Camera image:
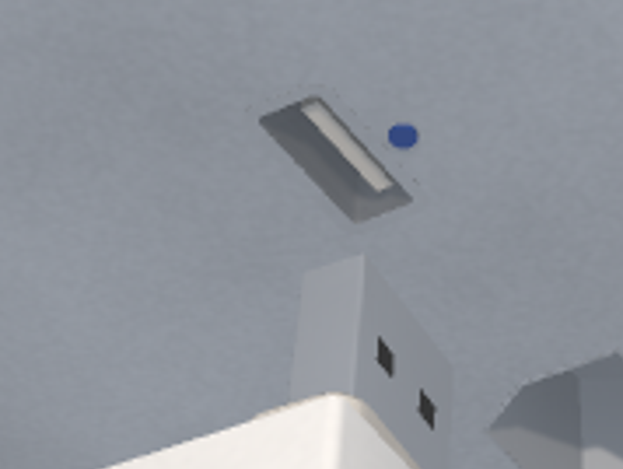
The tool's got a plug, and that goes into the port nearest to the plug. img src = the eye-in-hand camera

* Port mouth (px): (336, 160)
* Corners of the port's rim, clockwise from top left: (255, 119), (317, 92), (415, 201), (354, 225)
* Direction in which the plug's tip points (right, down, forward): [0.07, -0.61, 0.79]
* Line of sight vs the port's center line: 48 degrees
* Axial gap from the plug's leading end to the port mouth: 14 mm
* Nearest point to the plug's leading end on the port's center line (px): (327, 333)
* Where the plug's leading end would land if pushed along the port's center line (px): (384, 146)
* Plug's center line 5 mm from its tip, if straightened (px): (377, 386)

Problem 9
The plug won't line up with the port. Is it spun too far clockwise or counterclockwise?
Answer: It's spun 3° too far clockwise.

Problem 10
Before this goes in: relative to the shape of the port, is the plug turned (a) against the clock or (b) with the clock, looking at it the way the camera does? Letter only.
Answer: b

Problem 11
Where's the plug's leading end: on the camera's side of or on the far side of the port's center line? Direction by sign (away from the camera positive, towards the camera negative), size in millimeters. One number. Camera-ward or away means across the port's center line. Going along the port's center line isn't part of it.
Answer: -2

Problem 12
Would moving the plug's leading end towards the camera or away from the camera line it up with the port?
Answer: Away

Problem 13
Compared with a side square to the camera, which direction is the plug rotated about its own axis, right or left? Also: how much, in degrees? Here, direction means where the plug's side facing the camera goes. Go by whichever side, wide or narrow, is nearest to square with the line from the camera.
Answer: 32 degrees left
